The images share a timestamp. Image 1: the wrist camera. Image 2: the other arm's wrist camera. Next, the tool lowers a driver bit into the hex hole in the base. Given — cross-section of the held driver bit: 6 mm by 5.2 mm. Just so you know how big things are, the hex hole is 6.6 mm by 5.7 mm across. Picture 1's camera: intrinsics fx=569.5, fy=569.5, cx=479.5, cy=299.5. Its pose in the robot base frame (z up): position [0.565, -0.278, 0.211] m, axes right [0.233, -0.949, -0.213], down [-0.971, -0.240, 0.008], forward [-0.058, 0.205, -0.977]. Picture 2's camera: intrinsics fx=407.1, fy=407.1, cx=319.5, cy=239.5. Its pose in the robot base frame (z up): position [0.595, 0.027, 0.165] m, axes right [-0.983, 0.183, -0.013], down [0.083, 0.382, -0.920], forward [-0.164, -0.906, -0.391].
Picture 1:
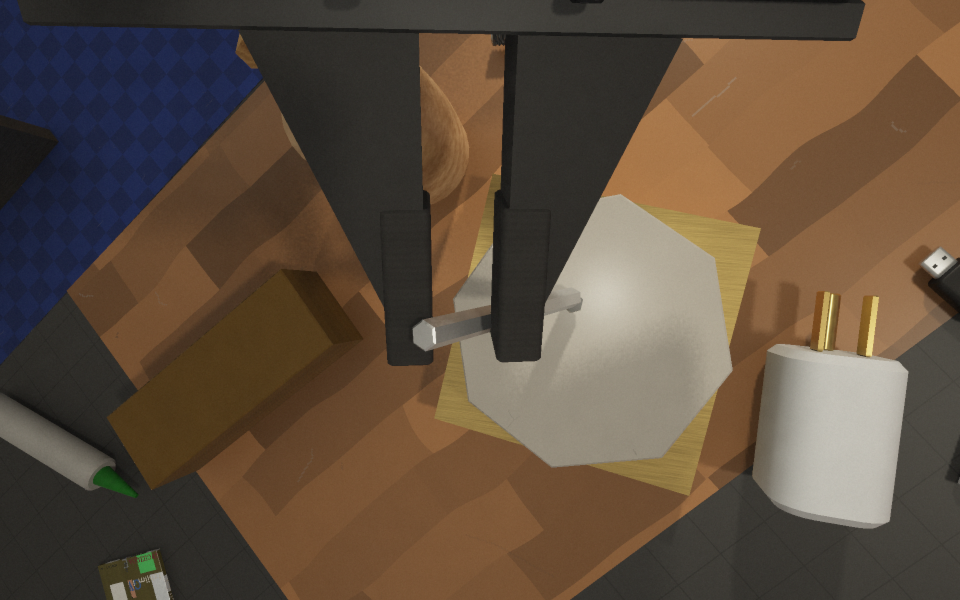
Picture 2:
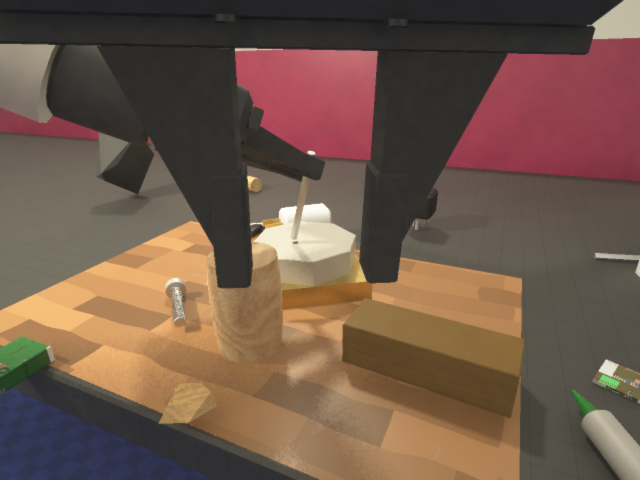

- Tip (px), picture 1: (572, 297)
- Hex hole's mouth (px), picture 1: (572, 302)
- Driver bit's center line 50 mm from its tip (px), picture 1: (489, 318)
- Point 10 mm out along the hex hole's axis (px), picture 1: (570, 303)
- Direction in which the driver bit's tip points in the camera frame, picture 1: [0.51, -0.10, 0.86]
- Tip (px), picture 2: (293, 238)
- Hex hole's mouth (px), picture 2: (296, 242)
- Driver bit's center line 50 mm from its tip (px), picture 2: (305, 183)
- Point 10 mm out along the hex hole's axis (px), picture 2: (295, 230)
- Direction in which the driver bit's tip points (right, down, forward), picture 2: [-0.20, 0.78, 0.60]
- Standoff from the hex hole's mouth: 4.2 mm
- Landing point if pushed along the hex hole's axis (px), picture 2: (293, 242)
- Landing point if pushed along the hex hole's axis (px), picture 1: (573, 297)
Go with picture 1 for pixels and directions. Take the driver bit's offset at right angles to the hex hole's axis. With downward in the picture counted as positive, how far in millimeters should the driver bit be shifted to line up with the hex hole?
+1.7 mm
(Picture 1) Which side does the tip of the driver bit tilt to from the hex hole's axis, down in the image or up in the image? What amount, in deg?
Up, 5°
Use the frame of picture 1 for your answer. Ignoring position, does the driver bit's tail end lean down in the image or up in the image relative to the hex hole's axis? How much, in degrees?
Down, 5°
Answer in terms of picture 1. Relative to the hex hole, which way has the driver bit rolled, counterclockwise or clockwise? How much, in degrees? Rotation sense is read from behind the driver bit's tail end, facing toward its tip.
Counterclockwise, 16°
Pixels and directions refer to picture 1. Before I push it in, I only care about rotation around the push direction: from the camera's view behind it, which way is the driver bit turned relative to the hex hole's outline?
Counterclockwise
